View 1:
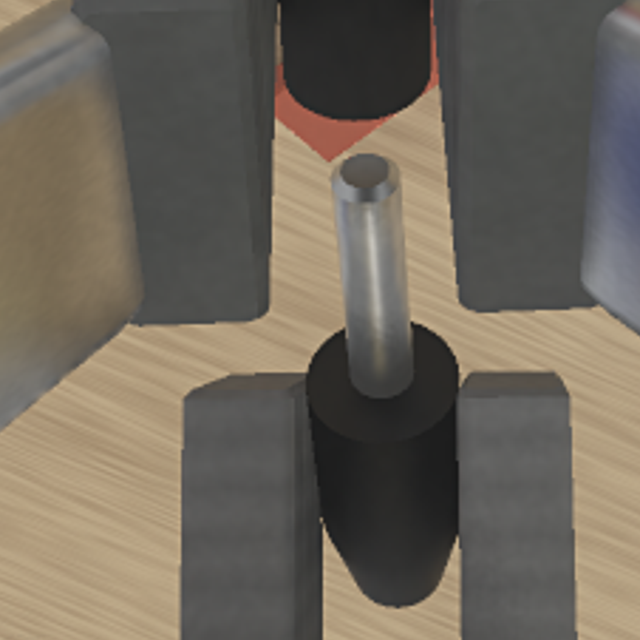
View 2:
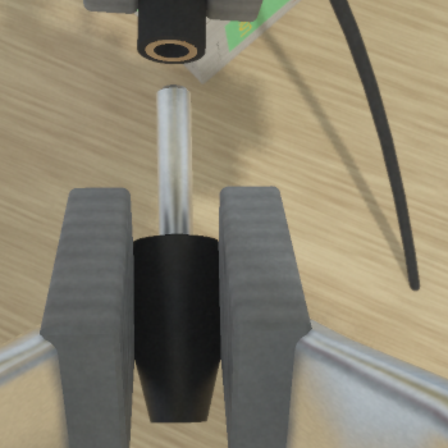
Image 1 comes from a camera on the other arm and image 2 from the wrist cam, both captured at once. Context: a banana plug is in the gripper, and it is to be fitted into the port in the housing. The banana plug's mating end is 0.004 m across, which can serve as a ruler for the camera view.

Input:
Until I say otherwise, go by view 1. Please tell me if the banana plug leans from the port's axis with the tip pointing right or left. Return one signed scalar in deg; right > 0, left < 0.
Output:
-2.1

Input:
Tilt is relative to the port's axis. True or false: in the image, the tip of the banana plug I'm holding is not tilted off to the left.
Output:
False
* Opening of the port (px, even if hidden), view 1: [357, 70]
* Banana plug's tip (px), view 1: [364, 170]
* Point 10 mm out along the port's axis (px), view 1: [361, 199]
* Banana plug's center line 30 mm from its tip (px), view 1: [392, 495]
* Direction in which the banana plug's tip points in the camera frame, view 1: [-0.05, -0.80, -0.60]
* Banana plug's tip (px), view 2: [173, 89]
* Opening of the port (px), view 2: [171, 50]
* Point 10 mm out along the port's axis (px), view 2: [169, 131]
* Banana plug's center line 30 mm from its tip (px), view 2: [177, 348]
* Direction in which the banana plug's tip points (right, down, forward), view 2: [-0.02, -0.99, 0.12]
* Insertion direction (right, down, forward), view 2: [0.01, -0.99, 0.13]
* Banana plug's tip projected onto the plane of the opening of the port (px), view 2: [174, 43]
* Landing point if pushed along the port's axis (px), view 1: [362, 96]
